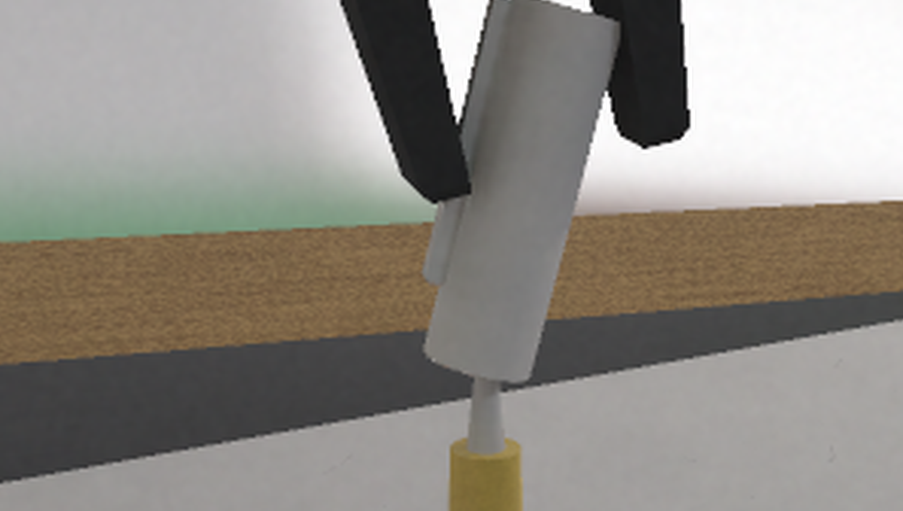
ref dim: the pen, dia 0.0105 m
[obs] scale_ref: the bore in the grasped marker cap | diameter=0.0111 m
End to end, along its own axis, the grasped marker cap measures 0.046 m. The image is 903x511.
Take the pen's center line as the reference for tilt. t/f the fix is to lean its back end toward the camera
true

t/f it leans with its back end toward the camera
false

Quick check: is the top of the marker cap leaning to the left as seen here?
No.

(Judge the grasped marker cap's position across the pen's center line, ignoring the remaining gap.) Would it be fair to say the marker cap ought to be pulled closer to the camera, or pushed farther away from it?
pushed
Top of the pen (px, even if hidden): (486, 374)
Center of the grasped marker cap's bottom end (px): (476, 365)
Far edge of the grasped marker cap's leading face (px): (475, 353)
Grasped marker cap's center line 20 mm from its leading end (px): (515, 214)
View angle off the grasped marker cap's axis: 77.3 degrees
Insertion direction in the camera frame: [-0.06, 0.93, 0.35]
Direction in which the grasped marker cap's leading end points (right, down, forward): [-0.28, 0.93, 0.24]
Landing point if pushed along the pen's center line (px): (476, 381)
